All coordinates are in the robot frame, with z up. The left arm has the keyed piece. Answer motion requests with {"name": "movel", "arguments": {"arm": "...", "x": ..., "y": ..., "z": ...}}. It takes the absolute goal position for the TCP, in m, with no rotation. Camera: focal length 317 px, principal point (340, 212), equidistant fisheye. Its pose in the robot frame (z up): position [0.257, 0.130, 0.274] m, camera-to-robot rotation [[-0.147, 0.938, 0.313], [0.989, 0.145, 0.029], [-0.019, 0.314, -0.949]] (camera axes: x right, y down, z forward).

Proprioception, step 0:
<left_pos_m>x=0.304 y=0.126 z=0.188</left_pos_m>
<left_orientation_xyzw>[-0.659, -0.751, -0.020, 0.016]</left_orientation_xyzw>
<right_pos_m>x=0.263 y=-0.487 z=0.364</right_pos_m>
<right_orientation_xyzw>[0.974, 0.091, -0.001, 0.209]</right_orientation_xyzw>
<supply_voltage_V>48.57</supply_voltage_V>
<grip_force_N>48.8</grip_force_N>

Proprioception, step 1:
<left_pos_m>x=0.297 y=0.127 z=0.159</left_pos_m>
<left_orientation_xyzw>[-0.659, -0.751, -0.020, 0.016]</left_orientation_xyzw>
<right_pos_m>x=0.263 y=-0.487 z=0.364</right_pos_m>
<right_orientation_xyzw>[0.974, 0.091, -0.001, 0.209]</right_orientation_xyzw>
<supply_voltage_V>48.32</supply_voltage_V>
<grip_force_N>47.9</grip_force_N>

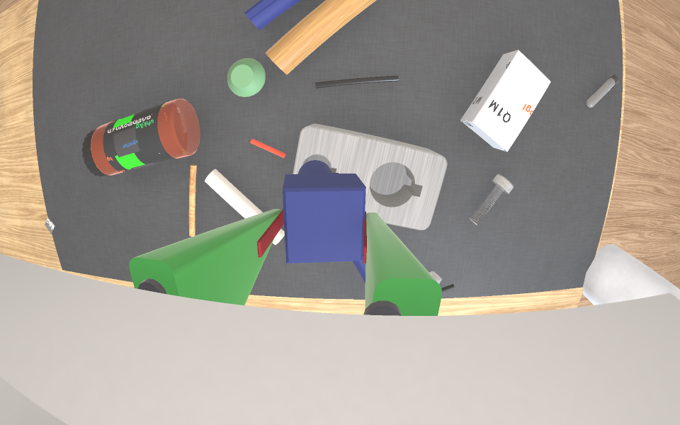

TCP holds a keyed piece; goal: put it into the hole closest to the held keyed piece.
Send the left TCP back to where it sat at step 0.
{"name": "movel", "arguments": {"arm": "left", "x": 0.304, "y": 0.126, "z": 0.188}}

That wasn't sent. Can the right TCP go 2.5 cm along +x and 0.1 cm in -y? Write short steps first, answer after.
Now at x=0.263 y=-0.487 z=0.364
Move by x=0.025 y=-0.001 z=0.000
x: 0.263 + 0.025 = 0.288
y: -0.487 - 0.001 = -0.488
z: 0.364 + 0.000 = 0.364
=> {"name": "movel", "arguments": {"arm": "right", "x": 0.288, "y": -0.488, "z": 0.364}}

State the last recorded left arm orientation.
[-0.659, -0.751, -0.020, 0.016]

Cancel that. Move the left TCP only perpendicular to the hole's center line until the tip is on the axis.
{"name": "movel", "arguments": {"arm": "left", "x": 0.301, "y": 0.124, "z": 0.159}}
